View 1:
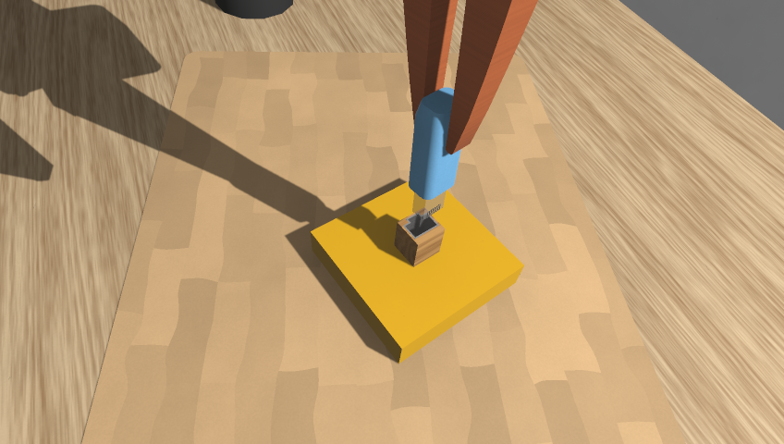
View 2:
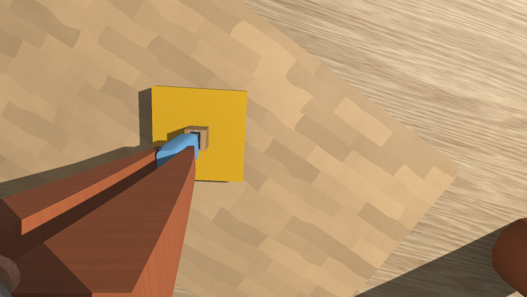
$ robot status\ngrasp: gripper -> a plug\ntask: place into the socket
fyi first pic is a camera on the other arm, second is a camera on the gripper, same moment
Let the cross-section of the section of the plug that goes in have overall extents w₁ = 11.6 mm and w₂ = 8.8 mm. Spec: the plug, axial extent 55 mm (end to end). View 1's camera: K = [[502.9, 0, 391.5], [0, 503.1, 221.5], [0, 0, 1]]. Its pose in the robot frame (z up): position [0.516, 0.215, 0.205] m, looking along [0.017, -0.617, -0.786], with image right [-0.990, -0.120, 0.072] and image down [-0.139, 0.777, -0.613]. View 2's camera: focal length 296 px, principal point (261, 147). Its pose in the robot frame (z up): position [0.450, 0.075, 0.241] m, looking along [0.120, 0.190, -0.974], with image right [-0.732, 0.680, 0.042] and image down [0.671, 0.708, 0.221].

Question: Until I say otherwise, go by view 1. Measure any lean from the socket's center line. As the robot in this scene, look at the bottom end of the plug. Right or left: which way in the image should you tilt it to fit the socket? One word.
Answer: left
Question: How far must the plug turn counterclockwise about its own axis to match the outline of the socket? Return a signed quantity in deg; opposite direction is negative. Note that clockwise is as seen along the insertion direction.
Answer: -4
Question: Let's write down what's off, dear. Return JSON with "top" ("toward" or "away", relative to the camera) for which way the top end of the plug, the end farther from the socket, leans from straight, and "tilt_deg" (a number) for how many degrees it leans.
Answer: {"top": "away", "tilt_deg": 2}
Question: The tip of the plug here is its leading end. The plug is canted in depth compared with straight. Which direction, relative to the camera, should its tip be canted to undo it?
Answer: Away from the camera
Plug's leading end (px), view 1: (427, 209)
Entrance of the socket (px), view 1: (421, 225)
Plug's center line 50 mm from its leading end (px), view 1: (441, 112)
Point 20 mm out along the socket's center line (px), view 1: (426, 195)
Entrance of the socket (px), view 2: (195, 140)
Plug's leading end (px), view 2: (193, 142)
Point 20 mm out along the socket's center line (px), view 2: (189, 146)
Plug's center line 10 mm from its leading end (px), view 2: (189, 145)
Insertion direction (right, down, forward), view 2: [-0.04, -0.22, 0.97]
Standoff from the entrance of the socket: 11 mm
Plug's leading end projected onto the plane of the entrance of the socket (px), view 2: (196, 138)
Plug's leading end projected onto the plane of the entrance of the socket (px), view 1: (424, 225)
